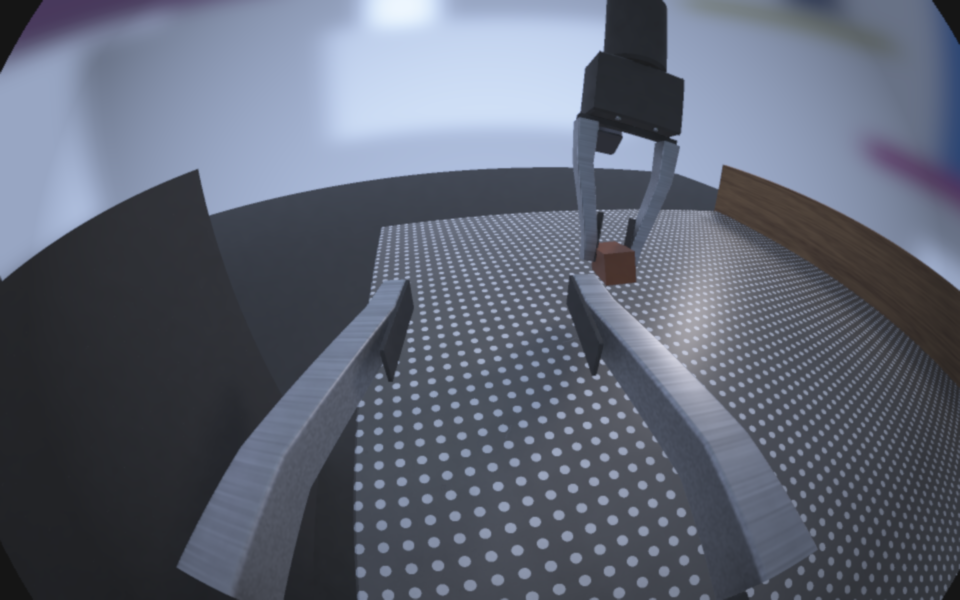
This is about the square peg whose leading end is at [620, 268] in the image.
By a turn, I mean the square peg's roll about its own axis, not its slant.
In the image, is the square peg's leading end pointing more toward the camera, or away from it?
toward
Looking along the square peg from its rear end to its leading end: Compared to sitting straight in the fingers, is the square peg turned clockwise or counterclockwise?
clockwise
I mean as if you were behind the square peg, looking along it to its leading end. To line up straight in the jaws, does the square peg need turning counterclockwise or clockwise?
counterclockwise
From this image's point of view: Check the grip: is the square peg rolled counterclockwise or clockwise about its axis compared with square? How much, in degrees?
counterclockwise, 16 deg
